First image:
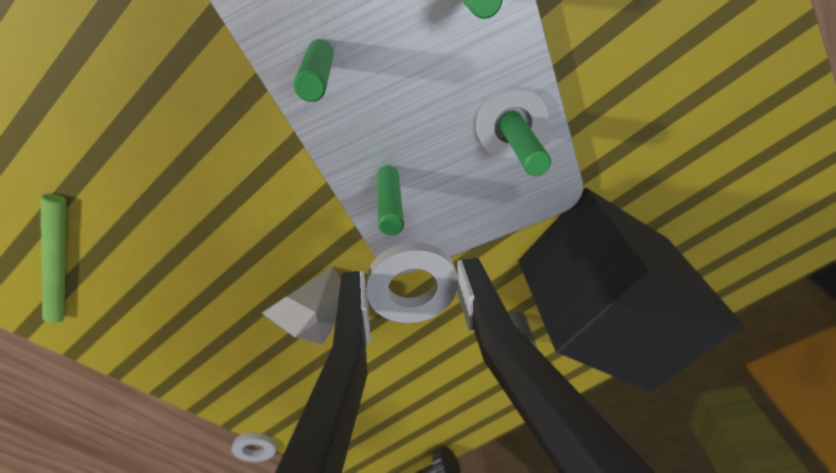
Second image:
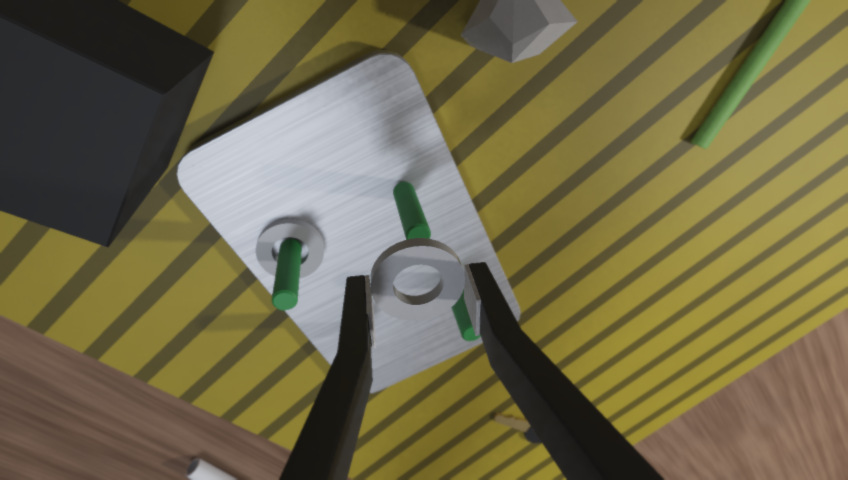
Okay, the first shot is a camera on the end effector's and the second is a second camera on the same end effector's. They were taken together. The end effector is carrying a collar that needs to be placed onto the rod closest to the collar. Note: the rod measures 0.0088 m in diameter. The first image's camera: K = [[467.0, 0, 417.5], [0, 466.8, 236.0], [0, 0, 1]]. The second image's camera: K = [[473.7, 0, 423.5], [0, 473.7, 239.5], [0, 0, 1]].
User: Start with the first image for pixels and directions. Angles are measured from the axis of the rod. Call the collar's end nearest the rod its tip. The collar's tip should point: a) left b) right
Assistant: b
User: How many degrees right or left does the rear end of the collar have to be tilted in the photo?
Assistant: 2.8° left.
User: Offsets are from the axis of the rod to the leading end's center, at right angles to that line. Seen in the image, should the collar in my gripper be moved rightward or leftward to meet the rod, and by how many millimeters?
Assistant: Leftward, 5 mm
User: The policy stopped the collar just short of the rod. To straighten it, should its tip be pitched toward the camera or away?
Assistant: Its tip should be pitched toward the camera.
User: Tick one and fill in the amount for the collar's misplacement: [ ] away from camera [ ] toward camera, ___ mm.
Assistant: Away from camera, 2 mm
